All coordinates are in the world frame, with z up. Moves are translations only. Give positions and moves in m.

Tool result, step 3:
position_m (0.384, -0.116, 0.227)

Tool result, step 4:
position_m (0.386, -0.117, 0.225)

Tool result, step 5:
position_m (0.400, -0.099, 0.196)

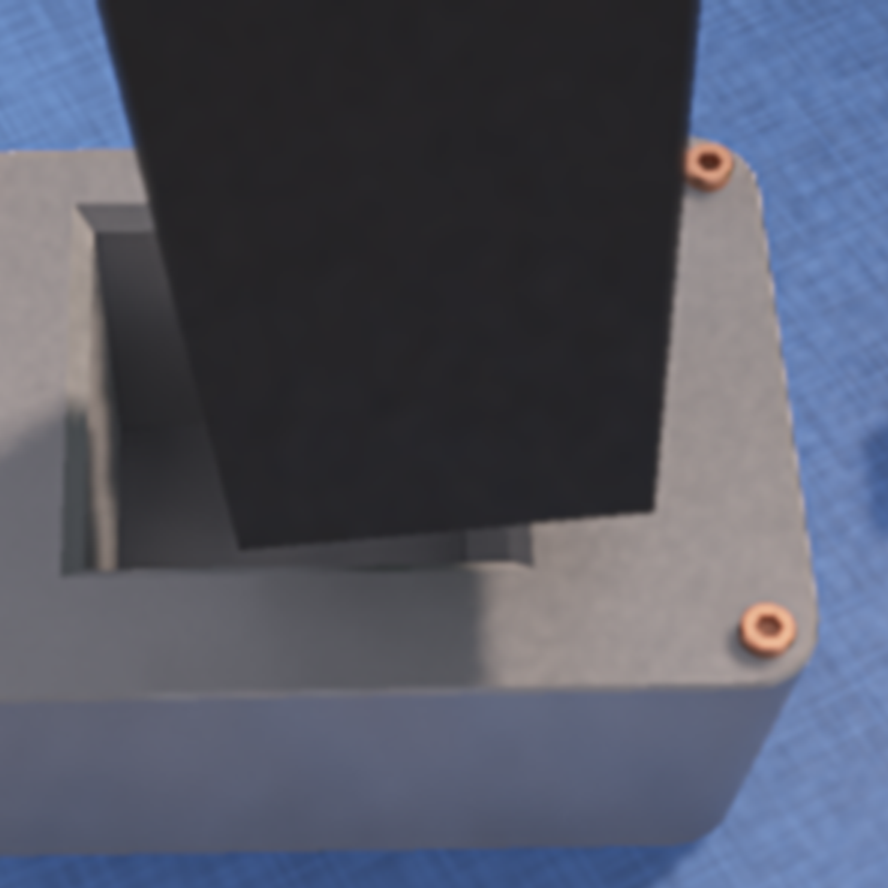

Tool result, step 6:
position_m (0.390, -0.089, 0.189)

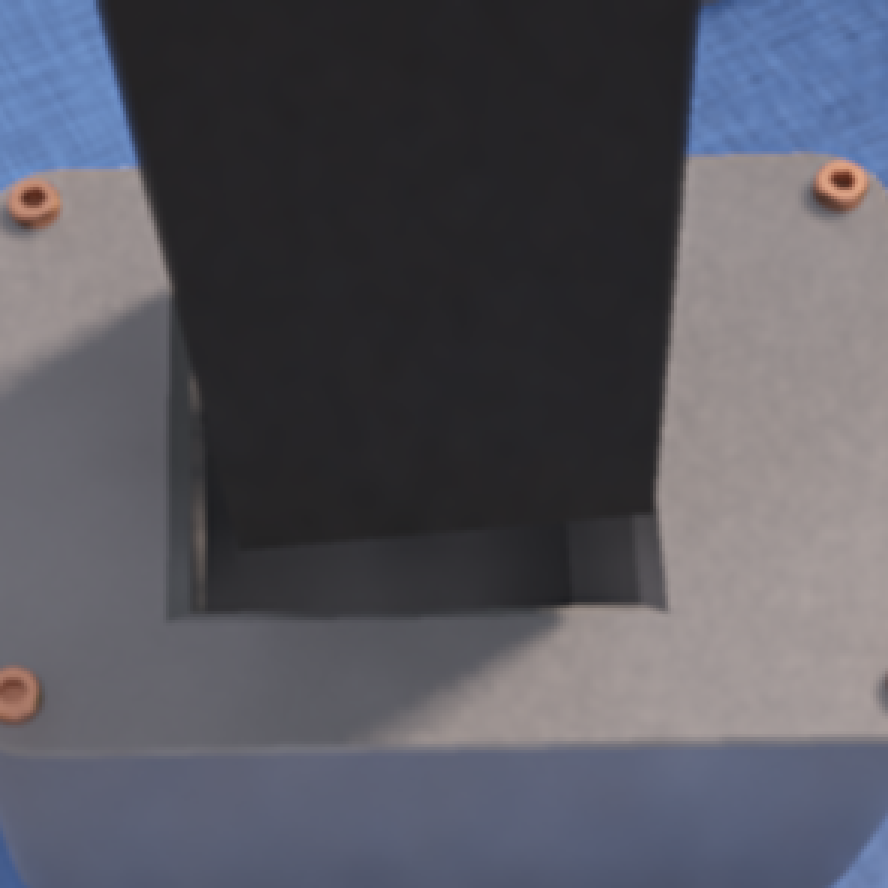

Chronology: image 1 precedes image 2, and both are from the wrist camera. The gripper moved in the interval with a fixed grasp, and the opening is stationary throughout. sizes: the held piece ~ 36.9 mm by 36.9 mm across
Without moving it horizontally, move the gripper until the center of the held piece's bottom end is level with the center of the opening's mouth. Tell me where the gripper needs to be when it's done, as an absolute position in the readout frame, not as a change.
(0.390, -0.089, 0.185)

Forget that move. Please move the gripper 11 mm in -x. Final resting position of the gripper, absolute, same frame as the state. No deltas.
(0.379, -0.089, 0.189)

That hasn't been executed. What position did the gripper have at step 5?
(0.400, -0.099, 0.196)
